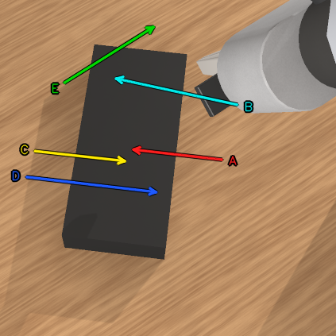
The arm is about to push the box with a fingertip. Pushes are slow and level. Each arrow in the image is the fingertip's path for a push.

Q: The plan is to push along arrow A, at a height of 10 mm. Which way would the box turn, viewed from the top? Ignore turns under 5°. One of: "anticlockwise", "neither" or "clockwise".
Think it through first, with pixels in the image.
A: The push goes from (221, 159) to (133, 149).
In the image, it goes mostly left.
The center of mass is at (127, 147).
The push's line passes through the center of mass.
Pushing left, through the center of mass, slides it with almost no turn.
Answer: neither
